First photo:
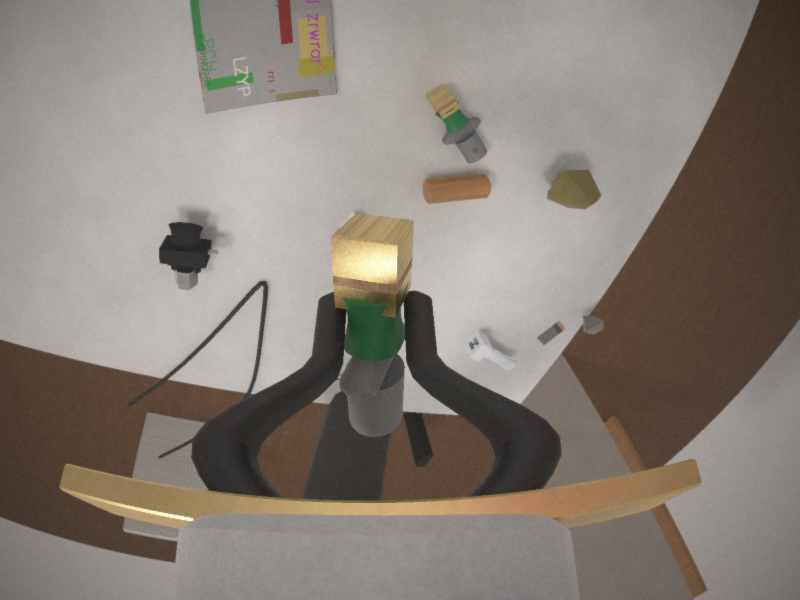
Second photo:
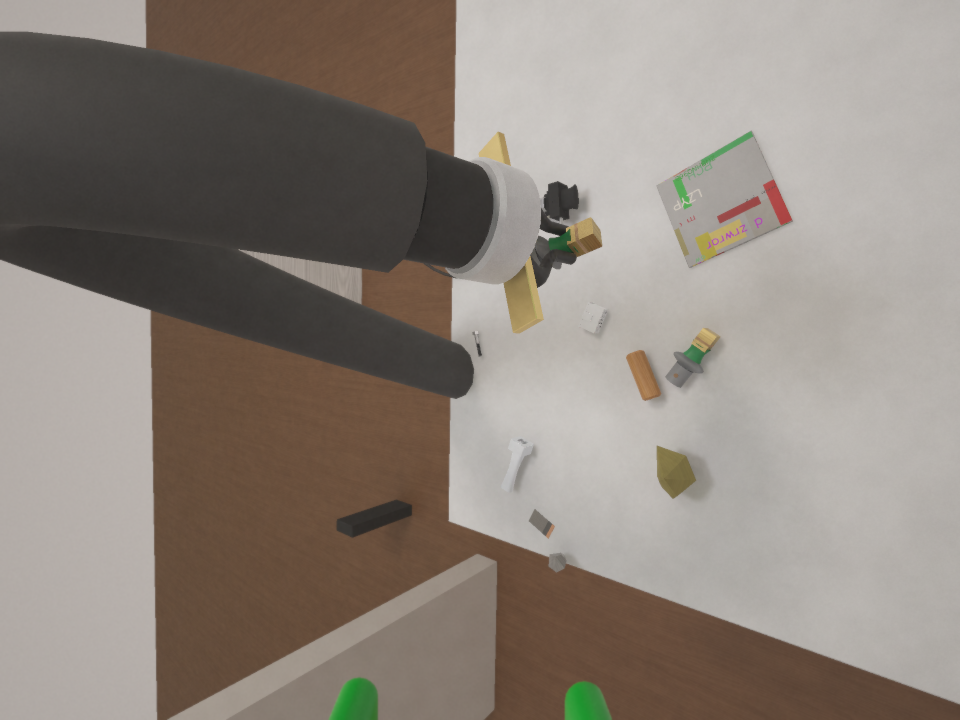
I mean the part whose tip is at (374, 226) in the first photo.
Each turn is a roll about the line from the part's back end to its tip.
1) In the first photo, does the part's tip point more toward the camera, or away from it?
Toward
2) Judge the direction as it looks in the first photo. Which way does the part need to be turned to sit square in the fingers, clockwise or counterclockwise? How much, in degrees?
16.7° counterclockwise
